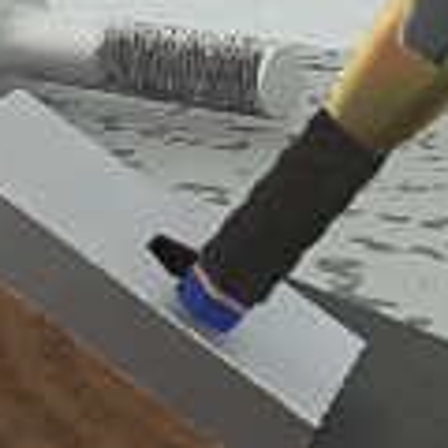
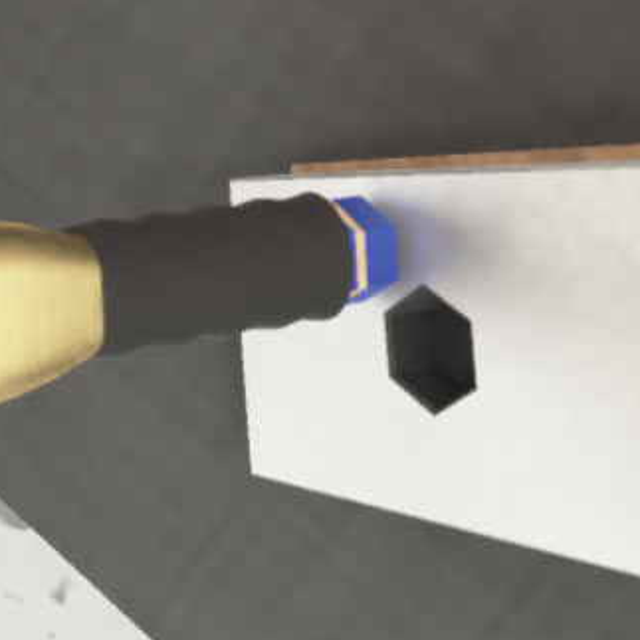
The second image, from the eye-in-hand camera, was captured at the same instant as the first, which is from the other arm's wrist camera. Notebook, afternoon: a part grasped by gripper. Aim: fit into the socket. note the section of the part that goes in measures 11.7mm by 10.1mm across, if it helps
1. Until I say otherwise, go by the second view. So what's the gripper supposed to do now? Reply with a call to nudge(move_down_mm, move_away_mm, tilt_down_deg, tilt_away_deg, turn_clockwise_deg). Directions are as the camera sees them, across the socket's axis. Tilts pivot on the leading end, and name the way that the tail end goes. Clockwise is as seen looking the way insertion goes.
nudge(11.5, -5.3, -1, -5, -5)
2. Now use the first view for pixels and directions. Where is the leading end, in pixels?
x=204, y=308
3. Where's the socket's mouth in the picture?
x=183, y=262
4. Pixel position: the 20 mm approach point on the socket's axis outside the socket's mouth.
x=254, y=161
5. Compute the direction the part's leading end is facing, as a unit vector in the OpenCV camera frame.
[-0.63, 0.71, 0.31]
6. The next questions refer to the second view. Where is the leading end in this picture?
x=366, y=248
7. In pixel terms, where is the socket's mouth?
x=428, y=349
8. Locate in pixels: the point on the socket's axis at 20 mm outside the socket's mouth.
x=282, y=376
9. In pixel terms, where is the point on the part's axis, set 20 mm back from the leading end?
x=213, y=271
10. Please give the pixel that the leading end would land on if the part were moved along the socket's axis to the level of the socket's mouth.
x=370, y=247
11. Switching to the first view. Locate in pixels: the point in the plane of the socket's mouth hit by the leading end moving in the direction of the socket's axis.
x=202, y=311
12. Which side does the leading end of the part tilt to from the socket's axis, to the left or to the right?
Left
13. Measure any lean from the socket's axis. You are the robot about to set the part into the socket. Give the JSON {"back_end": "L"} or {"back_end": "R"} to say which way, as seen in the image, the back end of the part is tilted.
{"back_end": "R"}
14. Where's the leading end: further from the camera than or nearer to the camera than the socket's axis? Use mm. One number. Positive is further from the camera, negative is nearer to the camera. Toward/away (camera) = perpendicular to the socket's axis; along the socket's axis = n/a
-11
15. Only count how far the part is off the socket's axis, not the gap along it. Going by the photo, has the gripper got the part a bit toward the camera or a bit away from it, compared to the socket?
A bit toward the camera, 11 mm.
